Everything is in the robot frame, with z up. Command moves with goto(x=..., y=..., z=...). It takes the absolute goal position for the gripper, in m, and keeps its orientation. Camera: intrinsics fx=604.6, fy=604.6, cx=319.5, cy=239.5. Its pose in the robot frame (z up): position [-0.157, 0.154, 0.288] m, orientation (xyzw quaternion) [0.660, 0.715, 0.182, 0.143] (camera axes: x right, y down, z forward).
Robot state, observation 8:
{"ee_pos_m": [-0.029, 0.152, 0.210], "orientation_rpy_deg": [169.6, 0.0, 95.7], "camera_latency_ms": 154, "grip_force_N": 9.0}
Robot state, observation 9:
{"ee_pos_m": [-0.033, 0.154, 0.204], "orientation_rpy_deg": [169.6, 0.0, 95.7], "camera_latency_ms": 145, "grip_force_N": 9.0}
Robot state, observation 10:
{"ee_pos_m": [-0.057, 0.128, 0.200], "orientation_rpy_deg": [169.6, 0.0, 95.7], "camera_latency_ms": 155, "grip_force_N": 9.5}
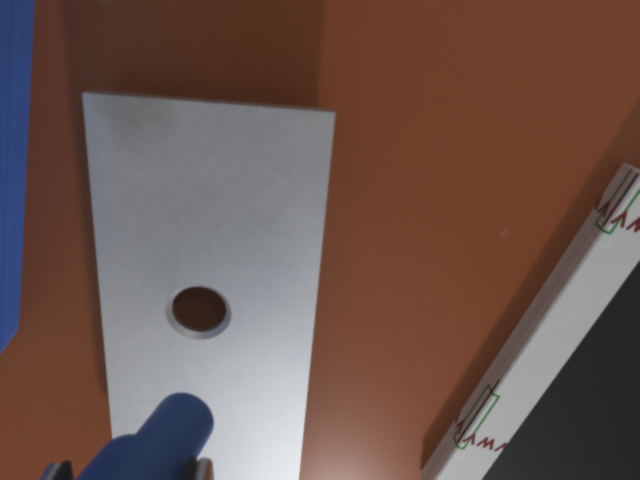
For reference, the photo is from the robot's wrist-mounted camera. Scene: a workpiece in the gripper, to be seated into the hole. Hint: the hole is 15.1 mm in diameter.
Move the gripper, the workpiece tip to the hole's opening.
goto(x=-0.068, y=0.127, z=0.171)
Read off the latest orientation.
[169.6, 0.0, 95.7]
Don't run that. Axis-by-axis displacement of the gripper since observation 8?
[-0.028, -0.024, -0.010]
